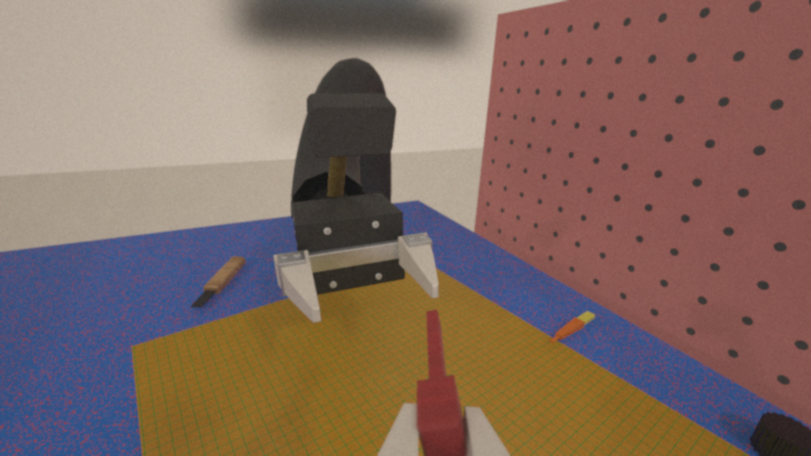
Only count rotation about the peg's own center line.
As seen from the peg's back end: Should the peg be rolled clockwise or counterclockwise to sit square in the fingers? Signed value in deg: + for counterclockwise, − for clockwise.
-15
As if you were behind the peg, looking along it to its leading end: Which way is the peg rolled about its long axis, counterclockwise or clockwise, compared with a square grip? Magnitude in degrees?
counterclockwise, 15 deg
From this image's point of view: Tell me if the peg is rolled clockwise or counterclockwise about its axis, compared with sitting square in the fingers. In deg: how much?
counterclockwise, 15 deg
